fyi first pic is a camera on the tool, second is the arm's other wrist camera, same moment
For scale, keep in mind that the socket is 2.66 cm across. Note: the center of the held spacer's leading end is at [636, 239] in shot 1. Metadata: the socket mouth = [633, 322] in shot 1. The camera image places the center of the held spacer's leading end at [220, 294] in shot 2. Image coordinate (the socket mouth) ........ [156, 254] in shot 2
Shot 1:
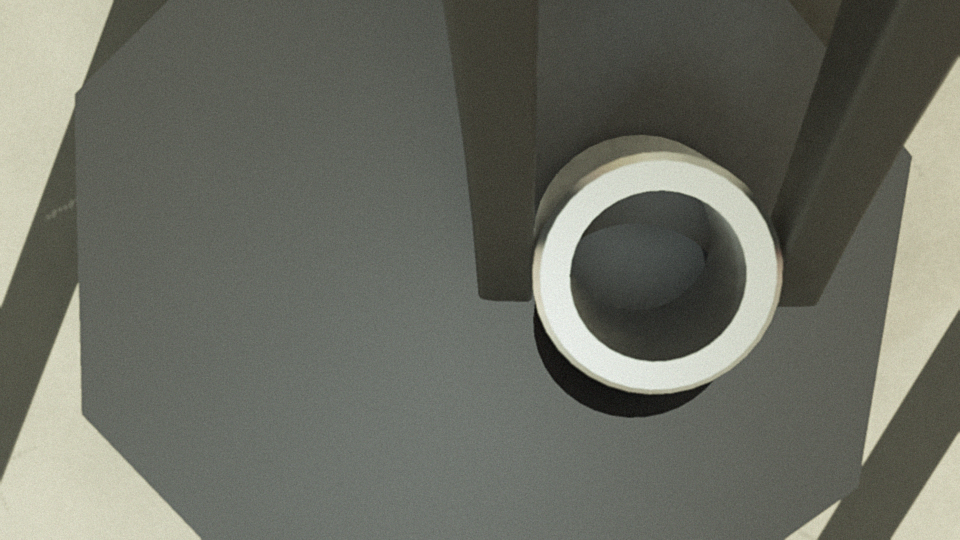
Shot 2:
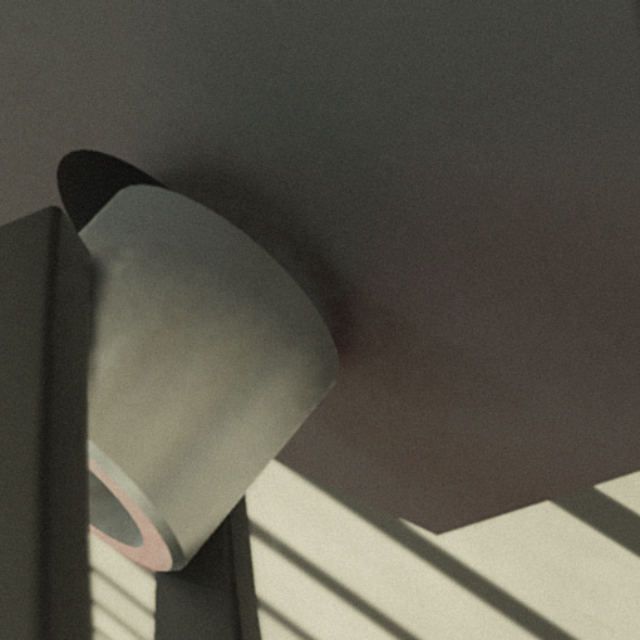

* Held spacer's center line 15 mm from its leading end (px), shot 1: [649, 263]
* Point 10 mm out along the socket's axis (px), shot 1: [639, 344]
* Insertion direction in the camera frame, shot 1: [0.07, -0.22, 0.97]
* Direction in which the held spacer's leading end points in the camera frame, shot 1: [0.05, -0.22, 0.97]
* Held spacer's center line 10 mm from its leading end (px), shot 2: [151, 371]
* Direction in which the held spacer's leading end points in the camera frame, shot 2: [0.64, -0.70, 0.32]
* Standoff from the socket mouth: 2 mm
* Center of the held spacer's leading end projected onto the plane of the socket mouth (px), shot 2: [237, 276]
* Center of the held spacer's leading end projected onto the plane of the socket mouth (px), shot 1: [635, 235]
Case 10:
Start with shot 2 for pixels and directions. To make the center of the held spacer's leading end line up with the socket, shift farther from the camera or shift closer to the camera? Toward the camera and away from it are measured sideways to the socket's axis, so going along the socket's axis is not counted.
Farther
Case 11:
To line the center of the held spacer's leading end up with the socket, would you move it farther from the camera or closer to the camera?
Farther
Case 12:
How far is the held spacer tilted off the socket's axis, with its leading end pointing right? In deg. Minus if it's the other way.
-1
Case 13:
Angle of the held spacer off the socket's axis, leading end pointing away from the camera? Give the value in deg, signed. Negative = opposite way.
-1
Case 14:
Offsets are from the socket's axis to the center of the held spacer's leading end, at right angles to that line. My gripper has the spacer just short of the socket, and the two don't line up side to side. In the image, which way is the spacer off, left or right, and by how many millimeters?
Right, 7 mm
